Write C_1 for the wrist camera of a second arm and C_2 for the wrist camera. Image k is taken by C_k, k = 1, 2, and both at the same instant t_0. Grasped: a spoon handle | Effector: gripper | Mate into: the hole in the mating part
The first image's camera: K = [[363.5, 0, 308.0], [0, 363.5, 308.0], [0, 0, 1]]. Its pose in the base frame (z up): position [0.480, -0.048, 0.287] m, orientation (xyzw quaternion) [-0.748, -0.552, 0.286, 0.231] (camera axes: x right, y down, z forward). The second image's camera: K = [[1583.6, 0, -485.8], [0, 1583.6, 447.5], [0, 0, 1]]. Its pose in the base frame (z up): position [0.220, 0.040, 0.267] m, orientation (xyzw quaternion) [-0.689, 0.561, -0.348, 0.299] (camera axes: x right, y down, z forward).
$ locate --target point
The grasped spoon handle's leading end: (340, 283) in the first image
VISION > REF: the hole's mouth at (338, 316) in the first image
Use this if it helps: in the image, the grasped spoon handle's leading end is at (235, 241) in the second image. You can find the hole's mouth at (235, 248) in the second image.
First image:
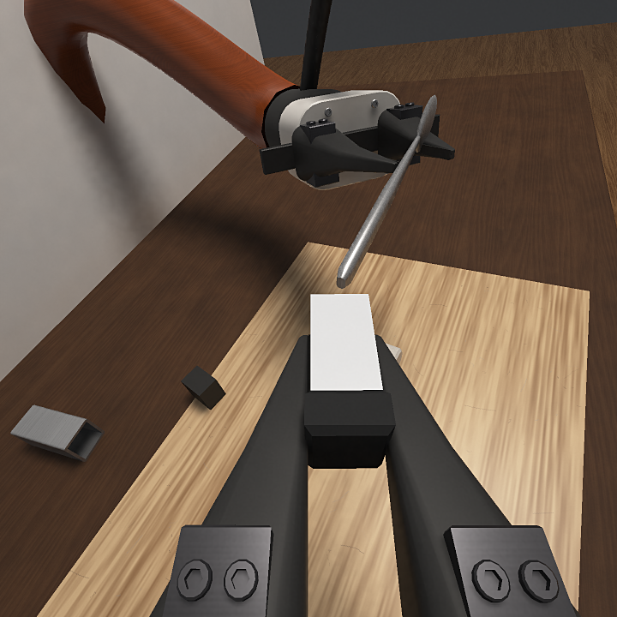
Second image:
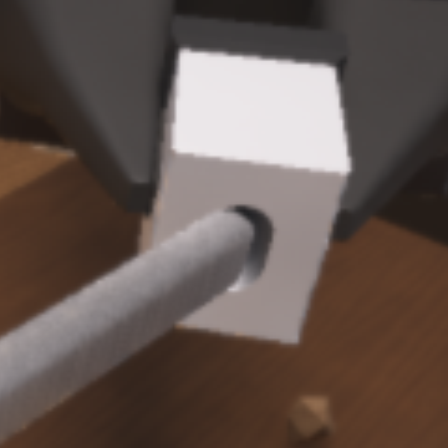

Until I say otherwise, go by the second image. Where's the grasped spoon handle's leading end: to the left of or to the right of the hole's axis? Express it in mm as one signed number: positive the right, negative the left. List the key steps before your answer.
Leading end at (235, 241), hole at (235, 248)
Gap along the axis ≈ 10.9 mm
Pushed straight in, it lands at (235, 203)
Its miss has a component of 0.0 px to the left
Scale that way ≈ 9.35 px/mm
Offset = 0.0 / 9.35 = 0.0 mm
Answer: 0.0
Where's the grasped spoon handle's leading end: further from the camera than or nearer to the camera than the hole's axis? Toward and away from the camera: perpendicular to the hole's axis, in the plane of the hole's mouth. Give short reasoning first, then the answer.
The second image: leading end at (235, 241), hole at (235, 248)
The first image: leading end at (340, 283), hole at (338, 316)
Let g be the gap along the axis, d the offset away from the second image's camera, and s the offset to the right in the second image
s ≈ 0.0 mm
In the second image it looks -0.8 mm out along the axis: 0.41 g + 0.91 d = -0.8
In the first image it looks 11.8 mm out along the axis: 0.75 g - 0.63 d + 0.2 s = 11.8
Solving: g = 10.9 mm, d = -5.8 mm
Answer: nearer
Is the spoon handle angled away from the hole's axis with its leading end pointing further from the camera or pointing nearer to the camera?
further
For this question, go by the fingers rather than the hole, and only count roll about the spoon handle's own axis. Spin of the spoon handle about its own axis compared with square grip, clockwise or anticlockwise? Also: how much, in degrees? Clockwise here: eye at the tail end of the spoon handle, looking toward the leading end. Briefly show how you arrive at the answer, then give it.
Across its leading end, its midline runs from (221, 237) to (250, 245)
Square in the fingers, that would run from (220, 237) to (250, 245)
So it's rolled about 1° clockwise
Answer: clockwise, 1 degree
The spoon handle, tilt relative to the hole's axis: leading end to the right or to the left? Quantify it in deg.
right, 23 degrees
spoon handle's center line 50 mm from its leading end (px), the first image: (381, 207)
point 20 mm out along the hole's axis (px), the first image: (335, 277)
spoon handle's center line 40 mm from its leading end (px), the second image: (59, 352)
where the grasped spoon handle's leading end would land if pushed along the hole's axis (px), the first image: (342, 305)
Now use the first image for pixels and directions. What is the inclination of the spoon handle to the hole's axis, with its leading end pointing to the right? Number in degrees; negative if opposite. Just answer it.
-24
